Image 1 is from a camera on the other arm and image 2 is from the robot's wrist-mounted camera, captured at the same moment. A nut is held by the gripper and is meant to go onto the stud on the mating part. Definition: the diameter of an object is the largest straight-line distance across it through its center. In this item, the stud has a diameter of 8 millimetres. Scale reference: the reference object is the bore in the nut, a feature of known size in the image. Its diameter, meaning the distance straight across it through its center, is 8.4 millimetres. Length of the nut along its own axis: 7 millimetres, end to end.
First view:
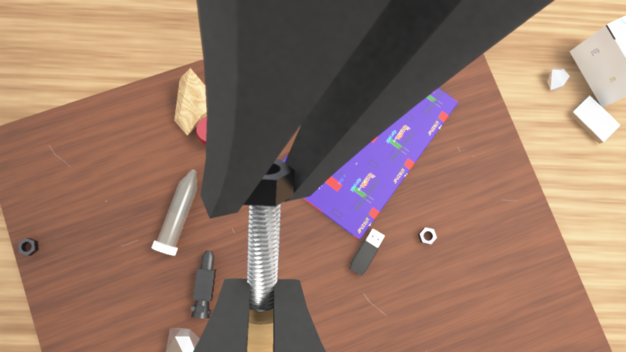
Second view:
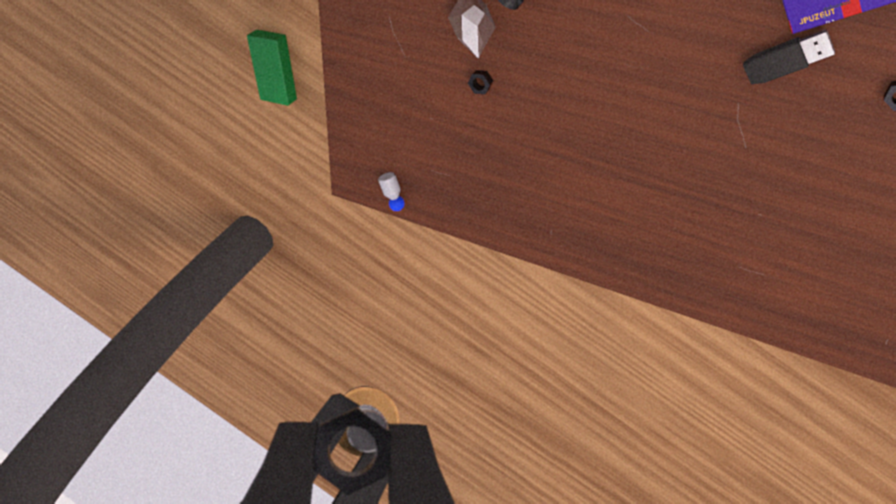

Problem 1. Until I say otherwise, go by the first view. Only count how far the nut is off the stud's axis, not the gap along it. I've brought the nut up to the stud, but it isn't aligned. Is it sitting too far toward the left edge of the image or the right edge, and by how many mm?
The left edge, 0.9 mm
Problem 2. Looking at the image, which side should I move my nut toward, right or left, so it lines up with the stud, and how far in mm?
Right, 0.9 mm
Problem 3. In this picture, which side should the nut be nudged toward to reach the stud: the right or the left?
It should be nudged toward the right.
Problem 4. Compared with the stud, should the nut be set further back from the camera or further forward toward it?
Further back
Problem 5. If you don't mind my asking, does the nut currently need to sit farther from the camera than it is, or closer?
farther
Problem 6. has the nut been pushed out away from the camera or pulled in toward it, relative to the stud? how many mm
pulled in toward the camera, 3.9 mm
